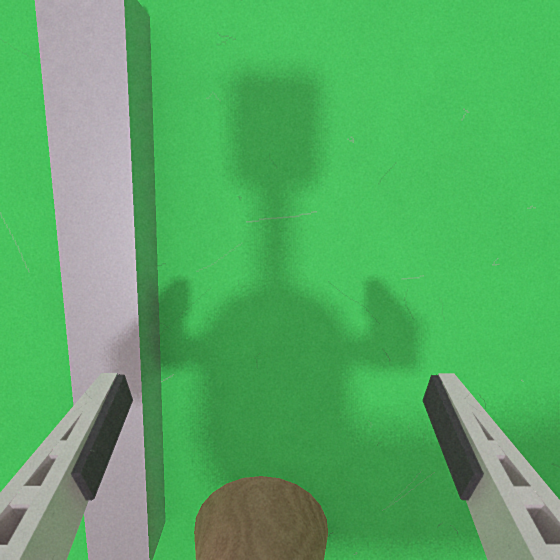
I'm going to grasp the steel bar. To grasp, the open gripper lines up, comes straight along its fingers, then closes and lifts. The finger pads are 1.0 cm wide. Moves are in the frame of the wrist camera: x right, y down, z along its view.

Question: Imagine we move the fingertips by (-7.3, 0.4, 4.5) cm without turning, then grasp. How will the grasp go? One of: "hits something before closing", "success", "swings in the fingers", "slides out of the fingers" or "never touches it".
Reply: never touches it

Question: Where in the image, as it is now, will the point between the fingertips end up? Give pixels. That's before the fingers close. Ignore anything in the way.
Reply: (84, 362)

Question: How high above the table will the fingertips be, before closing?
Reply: 3.6 cm
